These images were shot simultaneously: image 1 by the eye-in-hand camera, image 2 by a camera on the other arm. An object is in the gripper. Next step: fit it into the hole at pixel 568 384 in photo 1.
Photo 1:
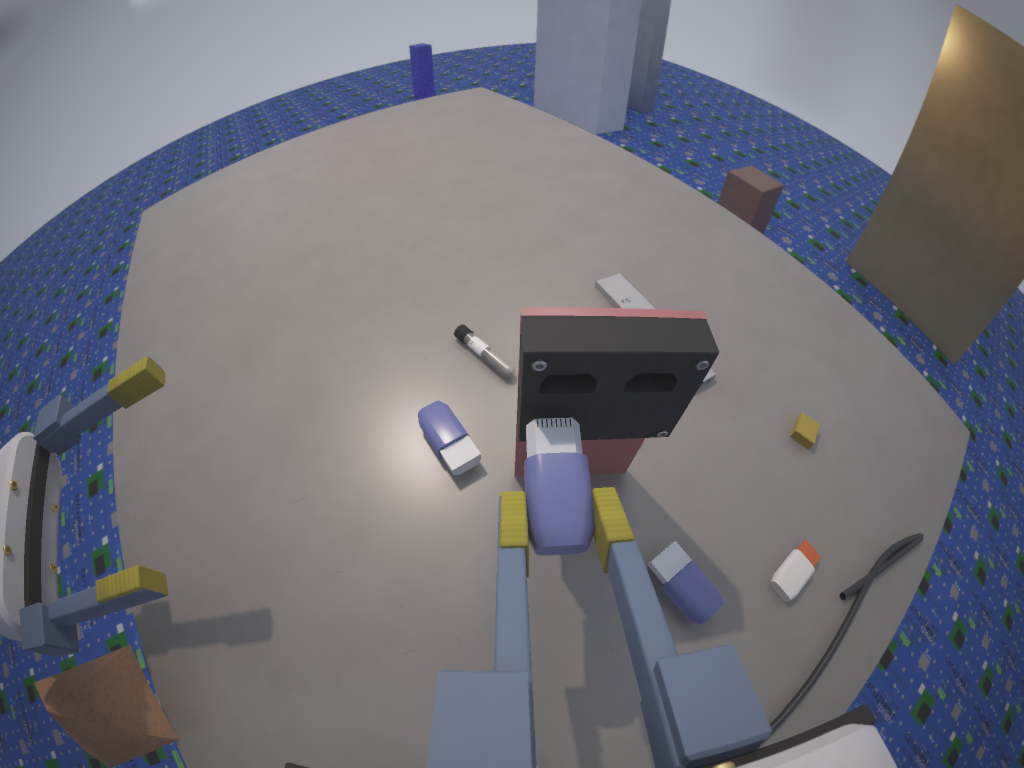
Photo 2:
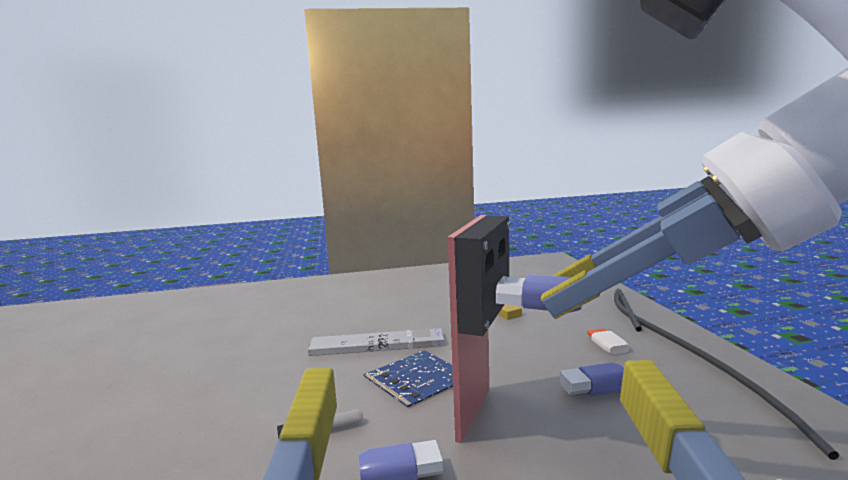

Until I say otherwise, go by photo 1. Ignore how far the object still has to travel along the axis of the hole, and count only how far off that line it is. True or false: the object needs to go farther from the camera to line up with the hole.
False
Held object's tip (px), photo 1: (552, 425)
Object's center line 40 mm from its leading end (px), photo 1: (560, 526)
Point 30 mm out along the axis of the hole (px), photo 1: (577, 458)
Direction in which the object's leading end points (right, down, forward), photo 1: [-0.02, -0.81, 0.58]
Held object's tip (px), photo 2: (500, 288)
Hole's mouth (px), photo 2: (489, 260)
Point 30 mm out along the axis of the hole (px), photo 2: (537, 263)
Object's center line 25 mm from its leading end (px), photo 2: (540, 292)
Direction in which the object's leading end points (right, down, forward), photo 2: [-0.92, -0.05, 0.39]
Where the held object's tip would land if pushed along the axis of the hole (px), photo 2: (487, 287)
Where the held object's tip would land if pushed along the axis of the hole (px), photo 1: (551, 408)
